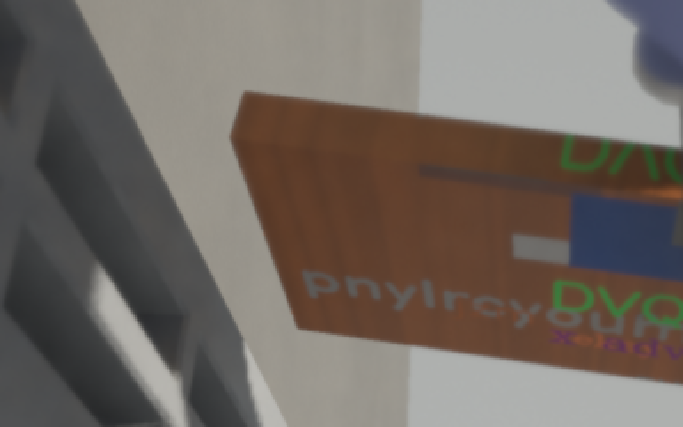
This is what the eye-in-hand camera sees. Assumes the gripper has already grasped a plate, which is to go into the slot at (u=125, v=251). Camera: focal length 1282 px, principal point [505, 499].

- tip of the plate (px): [272, 223]
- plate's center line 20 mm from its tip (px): [489, 253]
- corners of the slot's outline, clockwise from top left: [57, 82], [188, 315], [177, 378], [38, 162]
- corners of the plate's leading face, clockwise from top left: [242, 90], [306, 289], [295, 329], [227, 137]
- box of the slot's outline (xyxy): [38, 82, 188, 378]
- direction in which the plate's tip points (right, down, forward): [-0.98, -0.15, 0.09]
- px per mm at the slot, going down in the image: 12.9
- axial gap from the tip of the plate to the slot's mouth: 7.6 mm
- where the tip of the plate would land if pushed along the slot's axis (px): [190, 220]
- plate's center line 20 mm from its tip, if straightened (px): [492, 231]
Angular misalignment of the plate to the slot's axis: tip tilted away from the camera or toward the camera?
away
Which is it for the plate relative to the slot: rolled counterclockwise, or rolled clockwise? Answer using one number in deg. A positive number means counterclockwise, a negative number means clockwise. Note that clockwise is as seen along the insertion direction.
-1
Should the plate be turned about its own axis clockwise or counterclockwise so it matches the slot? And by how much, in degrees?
1 deg counterclockwise
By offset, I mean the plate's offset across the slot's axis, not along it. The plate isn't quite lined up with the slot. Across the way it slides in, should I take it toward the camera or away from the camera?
toward
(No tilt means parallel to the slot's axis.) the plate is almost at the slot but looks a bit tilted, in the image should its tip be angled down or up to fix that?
its tip should be angled down.
